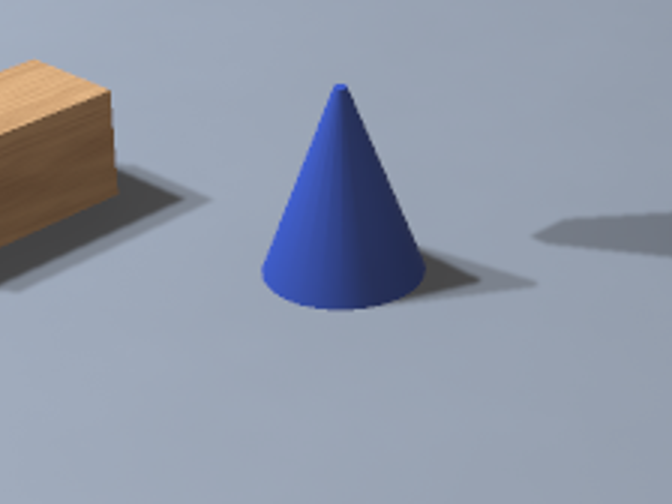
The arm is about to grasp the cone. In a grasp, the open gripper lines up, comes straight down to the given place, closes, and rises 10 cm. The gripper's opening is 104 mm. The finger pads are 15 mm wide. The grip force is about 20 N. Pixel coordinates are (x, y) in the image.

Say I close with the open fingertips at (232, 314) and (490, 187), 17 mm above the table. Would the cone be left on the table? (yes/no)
yes
